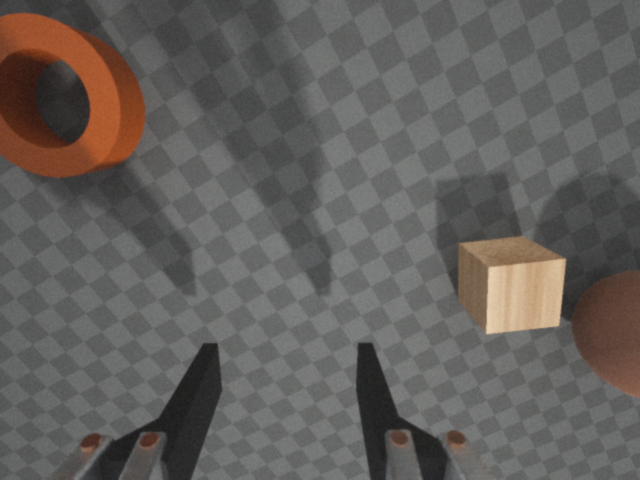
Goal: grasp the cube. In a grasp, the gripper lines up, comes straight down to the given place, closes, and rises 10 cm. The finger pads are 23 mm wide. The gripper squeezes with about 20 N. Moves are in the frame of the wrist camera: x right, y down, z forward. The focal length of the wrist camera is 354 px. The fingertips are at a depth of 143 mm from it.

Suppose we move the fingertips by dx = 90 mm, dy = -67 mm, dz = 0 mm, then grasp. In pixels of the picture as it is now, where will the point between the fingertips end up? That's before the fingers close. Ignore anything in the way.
(510, 201)

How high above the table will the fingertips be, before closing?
11 mm

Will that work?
No

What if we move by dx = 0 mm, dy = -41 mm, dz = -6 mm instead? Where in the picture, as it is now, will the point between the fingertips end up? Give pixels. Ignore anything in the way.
(287, 266)

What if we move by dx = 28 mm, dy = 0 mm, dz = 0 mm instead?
(359, 367)

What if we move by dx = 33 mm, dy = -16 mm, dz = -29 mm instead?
(382, 351)

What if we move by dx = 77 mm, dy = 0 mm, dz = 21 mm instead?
(459, 350)

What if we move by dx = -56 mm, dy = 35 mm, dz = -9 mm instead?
(137, 468)

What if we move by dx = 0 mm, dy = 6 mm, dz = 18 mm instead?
(292, 365)
